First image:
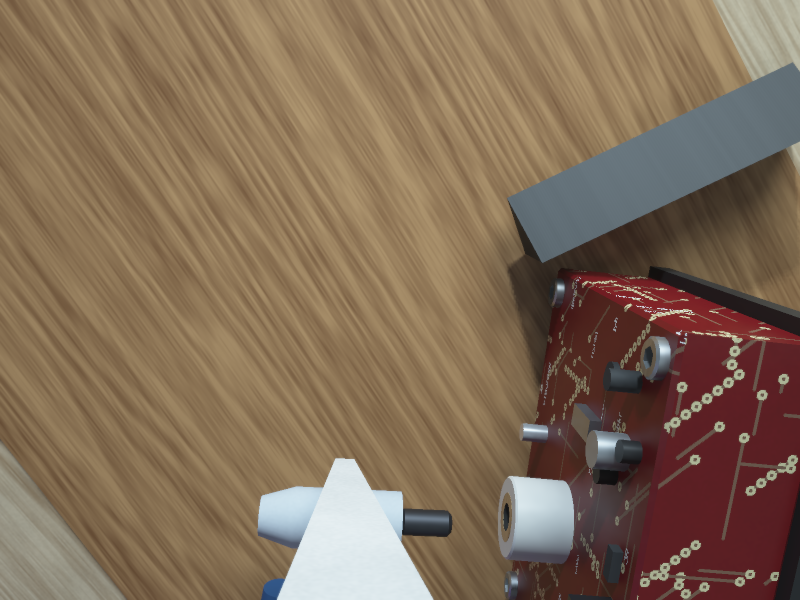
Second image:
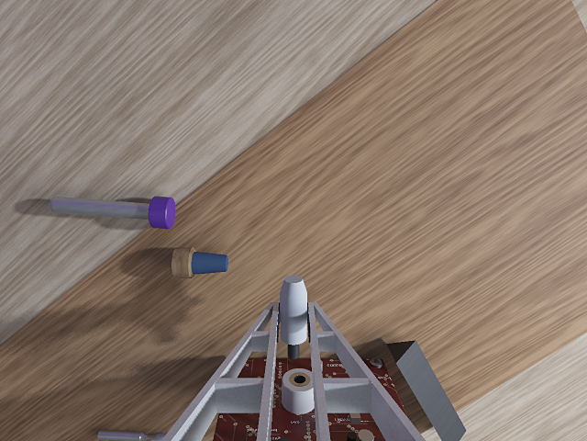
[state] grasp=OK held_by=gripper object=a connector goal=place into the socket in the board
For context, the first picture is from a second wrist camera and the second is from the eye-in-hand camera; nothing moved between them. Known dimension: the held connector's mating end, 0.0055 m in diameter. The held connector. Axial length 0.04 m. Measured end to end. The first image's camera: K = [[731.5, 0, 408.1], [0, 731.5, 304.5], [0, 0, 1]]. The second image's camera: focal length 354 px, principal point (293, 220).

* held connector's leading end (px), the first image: (450, 523)
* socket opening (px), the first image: (506, 516)
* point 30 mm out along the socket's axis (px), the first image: (365, 505)
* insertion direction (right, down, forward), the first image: [0.99, 0.10, 0.08]
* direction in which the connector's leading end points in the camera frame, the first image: [0.99, 0.07, 0.10]
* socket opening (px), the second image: (299, 379)
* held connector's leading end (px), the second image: (293, 356)
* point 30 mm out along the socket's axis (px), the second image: (301, 323)
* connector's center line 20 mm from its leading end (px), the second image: (293, 319)
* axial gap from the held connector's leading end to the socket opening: 11.4 mm
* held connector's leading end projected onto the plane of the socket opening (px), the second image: (292, 377)
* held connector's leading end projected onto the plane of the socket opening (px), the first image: (503, 528)

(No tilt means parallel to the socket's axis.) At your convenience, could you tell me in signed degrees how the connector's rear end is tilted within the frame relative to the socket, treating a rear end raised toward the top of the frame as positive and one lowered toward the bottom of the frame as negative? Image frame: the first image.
-2°

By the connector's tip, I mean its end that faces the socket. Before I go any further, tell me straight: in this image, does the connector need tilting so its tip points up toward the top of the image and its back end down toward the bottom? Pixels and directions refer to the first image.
No

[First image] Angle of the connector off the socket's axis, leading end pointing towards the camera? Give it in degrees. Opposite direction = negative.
-1

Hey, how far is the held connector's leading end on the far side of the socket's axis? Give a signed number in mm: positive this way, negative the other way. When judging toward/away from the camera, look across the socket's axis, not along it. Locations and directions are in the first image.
+2.6

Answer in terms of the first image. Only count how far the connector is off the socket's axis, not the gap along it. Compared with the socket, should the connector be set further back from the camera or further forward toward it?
Further forward

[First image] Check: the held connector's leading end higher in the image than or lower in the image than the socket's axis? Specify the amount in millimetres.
2.4 mm lower
